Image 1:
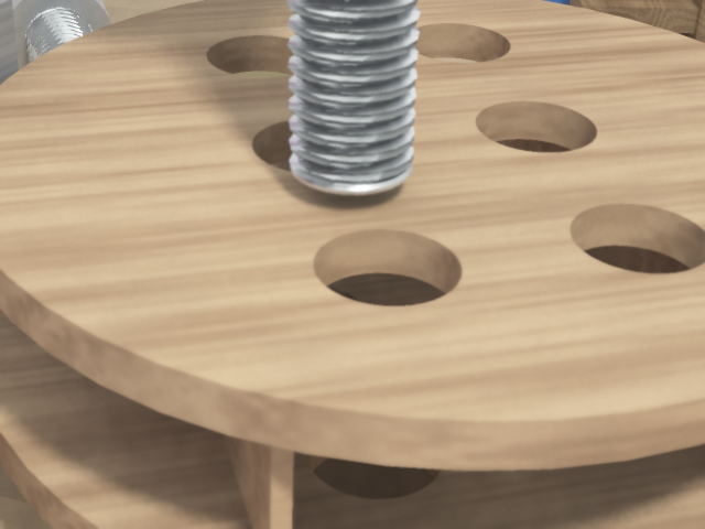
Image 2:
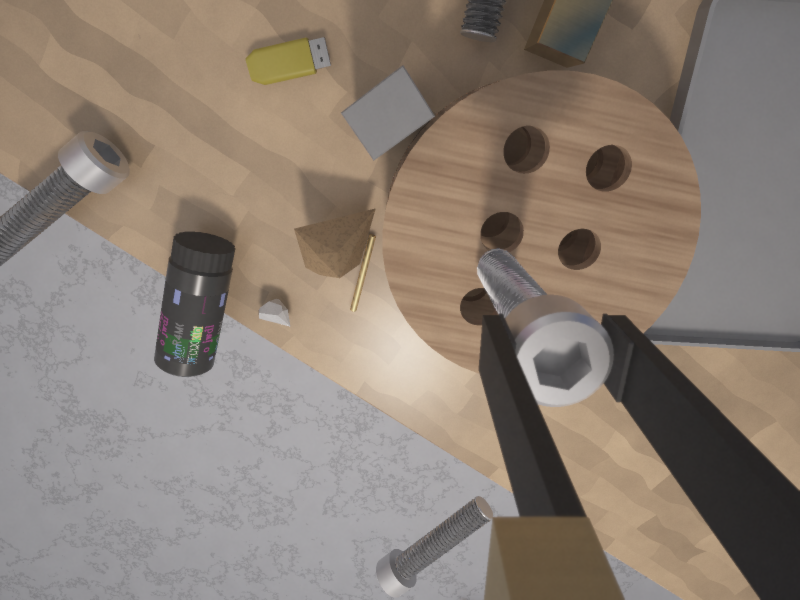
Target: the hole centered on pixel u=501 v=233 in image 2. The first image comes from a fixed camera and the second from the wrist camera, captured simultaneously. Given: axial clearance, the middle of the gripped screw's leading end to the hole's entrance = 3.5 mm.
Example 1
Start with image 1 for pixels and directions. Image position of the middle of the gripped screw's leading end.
(351, 170)

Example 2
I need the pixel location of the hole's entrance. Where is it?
(315, 145)

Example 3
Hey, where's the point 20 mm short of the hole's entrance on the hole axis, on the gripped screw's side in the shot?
(319, 33)

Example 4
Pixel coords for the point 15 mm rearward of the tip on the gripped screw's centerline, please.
(352, 80)

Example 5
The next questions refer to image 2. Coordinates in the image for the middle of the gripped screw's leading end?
(496, 267)

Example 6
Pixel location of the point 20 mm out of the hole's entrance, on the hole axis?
(510, 243)

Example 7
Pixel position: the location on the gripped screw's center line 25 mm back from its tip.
(506, 281)

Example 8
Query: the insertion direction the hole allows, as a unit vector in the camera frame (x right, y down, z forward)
[0.00, -0.37, 0.93]

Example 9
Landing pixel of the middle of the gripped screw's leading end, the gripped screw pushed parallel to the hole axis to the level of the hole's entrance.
(495, 265)

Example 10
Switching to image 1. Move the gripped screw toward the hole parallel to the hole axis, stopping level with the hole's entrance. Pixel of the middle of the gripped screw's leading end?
(350, 189)

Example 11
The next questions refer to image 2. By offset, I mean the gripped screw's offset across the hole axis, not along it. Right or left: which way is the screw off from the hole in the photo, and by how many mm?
Left, 2.2 mm

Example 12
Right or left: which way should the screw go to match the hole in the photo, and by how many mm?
Right, 2.2 mm

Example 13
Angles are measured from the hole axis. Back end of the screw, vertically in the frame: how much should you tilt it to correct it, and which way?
2.7°, down

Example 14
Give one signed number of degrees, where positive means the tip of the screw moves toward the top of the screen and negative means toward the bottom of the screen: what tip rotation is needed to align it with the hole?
2.7

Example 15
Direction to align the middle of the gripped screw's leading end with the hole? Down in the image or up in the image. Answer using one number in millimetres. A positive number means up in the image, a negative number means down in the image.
16.6

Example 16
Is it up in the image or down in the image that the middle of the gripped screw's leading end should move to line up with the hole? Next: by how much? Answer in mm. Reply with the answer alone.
16.6 mm up

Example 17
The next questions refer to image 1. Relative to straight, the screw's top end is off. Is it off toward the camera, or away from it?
away

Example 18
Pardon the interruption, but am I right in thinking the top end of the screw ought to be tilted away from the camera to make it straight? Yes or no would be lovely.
No
